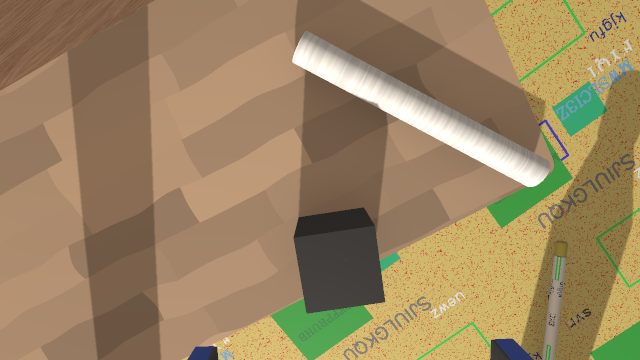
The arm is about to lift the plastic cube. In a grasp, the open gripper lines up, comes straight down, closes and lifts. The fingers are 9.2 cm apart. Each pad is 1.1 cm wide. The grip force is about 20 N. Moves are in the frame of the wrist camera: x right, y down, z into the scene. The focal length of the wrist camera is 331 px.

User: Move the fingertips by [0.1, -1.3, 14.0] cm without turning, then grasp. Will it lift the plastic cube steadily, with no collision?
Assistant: Yes

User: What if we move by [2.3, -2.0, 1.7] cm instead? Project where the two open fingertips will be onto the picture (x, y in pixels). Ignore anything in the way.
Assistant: [291, 286] and [527, 280]
